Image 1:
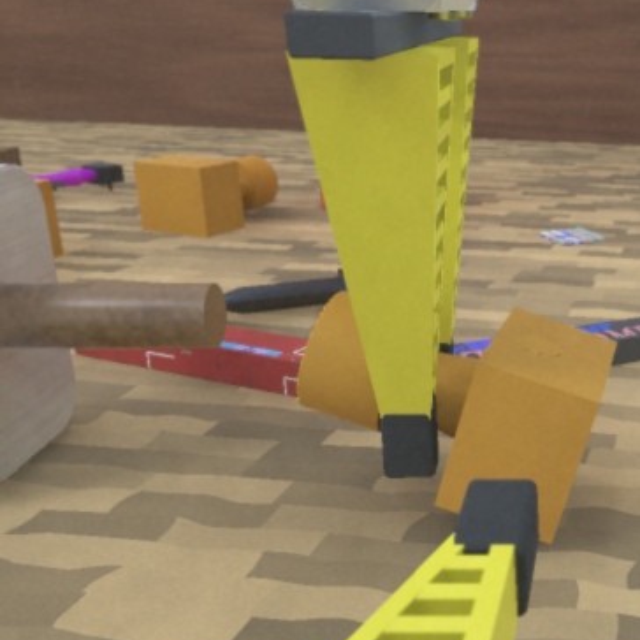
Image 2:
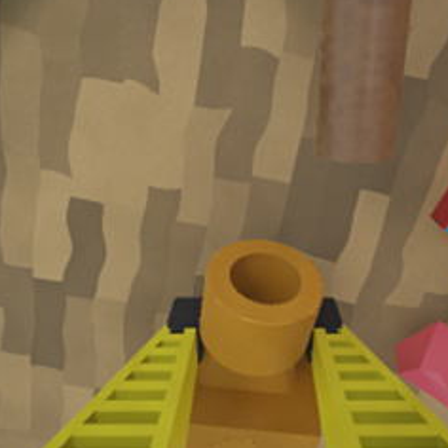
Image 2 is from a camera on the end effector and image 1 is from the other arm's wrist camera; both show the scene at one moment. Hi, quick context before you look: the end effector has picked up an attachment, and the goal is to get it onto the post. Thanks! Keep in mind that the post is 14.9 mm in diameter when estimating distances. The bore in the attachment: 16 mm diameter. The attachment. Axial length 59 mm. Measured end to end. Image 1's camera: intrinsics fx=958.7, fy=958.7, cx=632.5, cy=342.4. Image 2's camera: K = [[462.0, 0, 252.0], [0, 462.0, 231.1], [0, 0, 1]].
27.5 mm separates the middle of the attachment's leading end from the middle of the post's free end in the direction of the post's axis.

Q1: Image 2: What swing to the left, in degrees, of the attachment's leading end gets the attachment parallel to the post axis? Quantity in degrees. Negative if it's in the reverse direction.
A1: 10
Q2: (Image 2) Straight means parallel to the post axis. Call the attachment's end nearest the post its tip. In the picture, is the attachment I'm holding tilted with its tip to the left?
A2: No
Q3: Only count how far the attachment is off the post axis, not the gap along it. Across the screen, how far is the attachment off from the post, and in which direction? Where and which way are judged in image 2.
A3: 16.7 mm to the left
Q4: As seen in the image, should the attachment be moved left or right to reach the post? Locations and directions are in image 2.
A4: Right
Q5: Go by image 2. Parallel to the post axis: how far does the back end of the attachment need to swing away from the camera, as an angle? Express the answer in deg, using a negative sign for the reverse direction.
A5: -16
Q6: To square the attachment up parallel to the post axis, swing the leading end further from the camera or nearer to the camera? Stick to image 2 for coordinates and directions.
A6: further
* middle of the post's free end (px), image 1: (215, 315)
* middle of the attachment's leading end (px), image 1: (323, 348)
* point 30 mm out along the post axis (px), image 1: (350, 315)
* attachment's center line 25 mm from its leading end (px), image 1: (434, 385)
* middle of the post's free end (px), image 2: (354, 154)
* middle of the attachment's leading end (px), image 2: (265, 277)
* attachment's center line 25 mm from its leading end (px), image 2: (249, 348)
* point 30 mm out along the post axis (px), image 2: (342, 292)
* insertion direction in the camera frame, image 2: [0.00, -0.93, -0.37]
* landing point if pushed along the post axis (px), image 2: (267, 152)
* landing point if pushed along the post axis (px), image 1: (190, 348)
